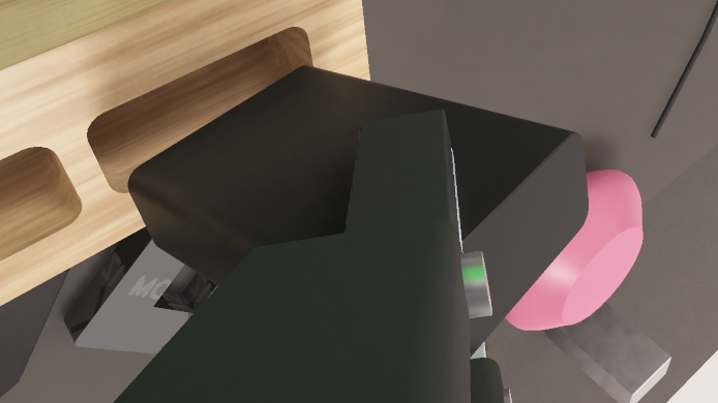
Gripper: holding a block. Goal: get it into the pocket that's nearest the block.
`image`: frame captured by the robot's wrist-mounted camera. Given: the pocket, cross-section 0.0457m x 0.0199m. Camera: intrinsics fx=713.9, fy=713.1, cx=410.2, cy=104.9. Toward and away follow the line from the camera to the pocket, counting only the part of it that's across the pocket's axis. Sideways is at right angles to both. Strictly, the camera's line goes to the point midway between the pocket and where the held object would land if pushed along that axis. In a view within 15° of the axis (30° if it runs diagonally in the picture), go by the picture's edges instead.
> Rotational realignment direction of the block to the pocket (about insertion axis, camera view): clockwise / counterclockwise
counterclockwise

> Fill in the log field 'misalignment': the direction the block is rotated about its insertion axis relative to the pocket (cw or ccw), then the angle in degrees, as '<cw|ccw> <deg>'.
cw 1.7

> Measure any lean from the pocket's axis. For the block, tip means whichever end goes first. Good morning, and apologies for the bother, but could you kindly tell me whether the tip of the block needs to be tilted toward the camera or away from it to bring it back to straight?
Toward

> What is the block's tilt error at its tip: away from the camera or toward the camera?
The tip is off by 10.0° away from the camera.

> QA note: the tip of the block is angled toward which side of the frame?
Left

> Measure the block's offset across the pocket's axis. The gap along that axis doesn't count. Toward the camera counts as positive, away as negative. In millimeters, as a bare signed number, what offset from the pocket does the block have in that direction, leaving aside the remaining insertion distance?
-4.9

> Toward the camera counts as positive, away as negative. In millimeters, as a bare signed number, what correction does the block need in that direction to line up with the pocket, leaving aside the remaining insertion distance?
4.9

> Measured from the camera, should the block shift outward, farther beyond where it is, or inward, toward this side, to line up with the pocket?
Inward
